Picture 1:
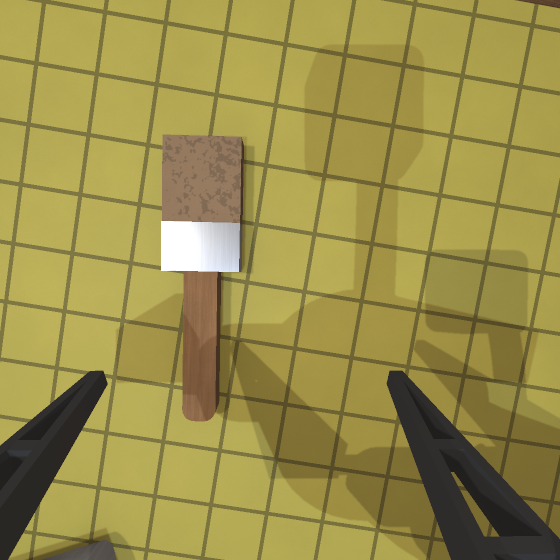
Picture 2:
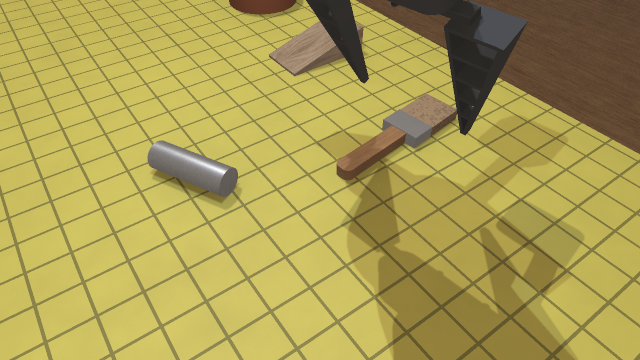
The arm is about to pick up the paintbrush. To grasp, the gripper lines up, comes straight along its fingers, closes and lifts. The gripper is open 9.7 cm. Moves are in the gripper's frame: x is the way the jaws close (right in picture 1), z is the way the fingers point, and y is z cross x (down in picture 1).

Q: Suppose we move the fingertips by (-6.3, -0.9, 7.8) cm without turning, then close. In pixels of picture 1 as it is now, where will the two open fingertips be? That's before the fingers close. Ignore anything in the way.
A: (55, 259) and (233, 259)

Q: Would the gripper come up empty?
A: Yes.
